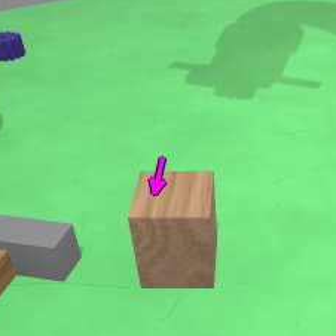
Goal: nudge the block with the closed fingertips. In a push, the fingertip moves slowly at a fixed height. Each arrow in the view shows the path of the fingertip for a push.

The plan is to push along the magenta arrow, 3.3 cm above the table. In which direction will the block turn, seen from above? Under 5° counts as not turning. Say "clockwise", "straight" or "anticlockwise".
anticlockwise

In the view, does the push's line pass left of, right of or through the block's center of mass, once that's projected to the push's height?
Left of it

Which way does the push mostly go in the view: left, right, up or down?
down

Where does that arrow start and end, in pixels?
From (162, 158) to (155, 192)
